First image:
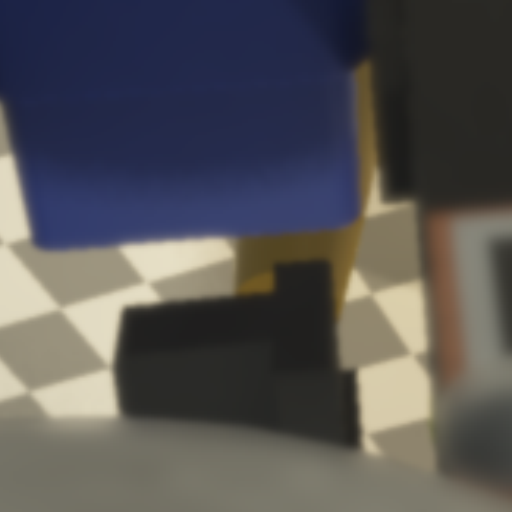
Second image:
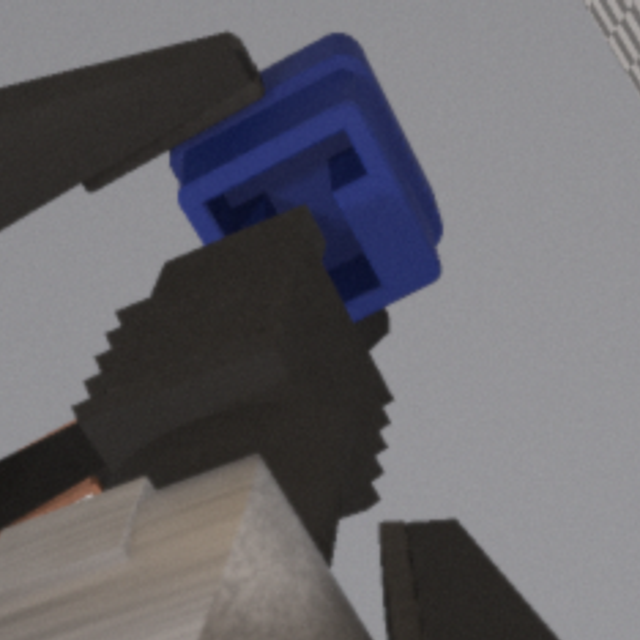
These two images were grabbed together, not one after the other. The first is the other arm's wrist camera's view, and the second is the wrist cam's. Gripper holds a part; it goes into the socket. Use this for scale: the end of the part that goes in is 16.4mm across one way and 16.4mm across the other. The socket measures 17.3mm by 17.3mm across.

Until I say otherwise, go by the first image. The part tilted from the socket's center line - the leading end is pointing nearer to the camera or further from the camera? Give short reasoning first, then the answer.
Leading end at (225, 319)
10 mm back along its center line: (237, 430)
If it were straight, that would be at (239, 416)
The difference has a component of 14.8 px nearer to the camera
At about 9.12 px/mm, that's 14.8 / 9.12 = 1.6 mm
Its rear end leans asin(1.6 / 10) = 9° that way, so its leading end points further from the camera
Answer: further

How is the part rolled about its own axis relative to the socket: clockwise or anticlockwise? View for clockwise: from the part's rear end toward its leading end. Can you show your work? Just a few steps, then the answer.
Across its leading end, its midline runs from (120, 329) to (329, 309)
Matched to the socket, that would run from (120, 328) to (329, 311)
So it's rolled about 2° clockwise
Answer: clockwise

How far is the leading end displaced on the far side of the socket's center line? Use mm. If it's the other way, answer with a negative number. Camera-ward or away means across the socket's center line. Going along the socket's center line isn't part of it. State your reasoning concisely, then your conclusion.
The first image: leading end at (225, 319), socket at (205, 147)
The second image: leading end at (273, 298), socket at (313, 237)
Let g be the gap along the axis, d the offset away from the first image's camera, and s the offset to the right in the first image
s ≈ -0.4 mm
In the first image it looks 13.0 mm out along the axis: 0.82 g - 0.57 d = 13.0
In the second image it looks -4.7 mm across the axis (right is positive): 0.96 d - 0.28 s = -4.7
Solving: g = 12.4 mm, d = -5.0 mm
Answer: -5.0
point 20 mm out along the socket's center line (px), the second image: (319, 307)
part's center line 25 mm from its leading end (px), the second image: (238, 424)
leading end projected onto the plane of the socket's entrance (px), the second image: (272, 254)
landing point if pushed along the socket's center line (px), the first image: (206, 187)
